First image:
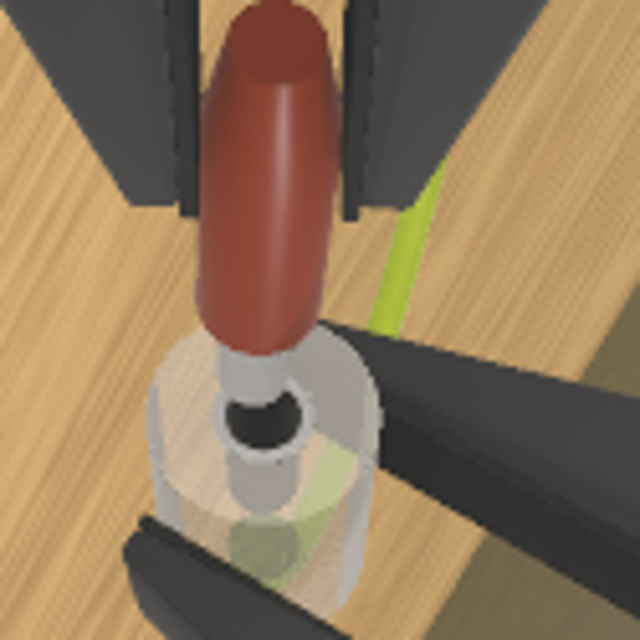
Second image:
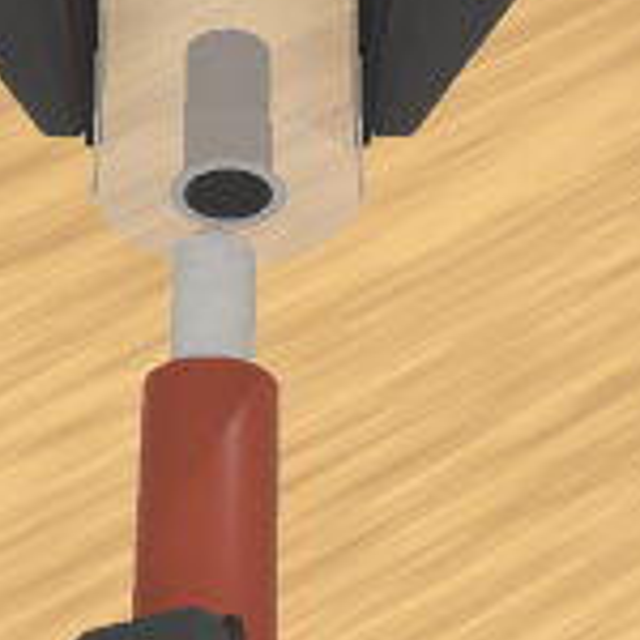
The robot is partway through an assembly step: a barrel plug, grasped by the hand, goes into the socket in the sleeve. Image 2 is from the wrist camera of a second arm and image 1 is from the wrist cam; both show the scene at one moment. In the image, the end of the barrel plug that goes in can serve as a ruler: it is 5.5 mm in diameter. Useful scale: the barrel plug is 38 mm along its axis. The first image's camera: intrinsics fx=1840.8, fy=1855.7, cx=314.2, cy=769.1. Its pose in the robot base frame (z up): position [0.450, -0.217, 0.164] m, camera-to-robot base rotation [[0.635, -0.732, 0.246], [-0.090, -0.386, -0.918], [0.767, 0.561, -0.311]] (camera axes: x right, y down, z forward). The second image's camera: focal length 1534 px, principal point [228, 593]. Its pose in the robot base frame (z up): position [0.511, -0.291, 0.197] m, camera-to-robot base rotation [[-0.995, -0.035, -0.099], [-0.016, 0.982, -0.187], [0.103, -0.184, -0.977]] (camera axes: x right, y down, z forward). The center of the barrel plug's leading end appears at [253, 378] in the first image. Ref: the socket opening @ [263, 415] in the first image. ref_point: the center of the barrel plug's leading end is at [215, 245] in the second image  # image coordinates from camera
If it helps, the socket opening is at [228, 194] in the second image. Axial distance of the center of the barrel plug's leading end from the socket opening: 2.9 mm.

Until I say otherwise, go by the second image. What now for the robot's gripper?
Swing the barrel plug's back end 2° away from the camera, pivoting on its tip. Move the barrel plug 1 mm right and 2 mm towards the camera. Then slide it straight in.
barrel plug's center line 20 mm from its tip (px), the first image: [264, 224]
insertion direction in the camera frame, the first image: [-0.03, 0.30, 0.95]
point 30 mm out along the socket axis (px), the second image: [228, 622]
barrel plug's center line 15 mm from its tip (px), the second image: [209, 446]
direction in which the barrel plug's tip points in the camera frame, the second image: [0.02, -0.93, 0.37]
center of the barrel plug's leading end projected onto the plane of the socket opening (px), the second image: [215, 207]
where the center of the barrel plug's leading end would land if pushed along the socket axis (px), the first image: [253, 397]
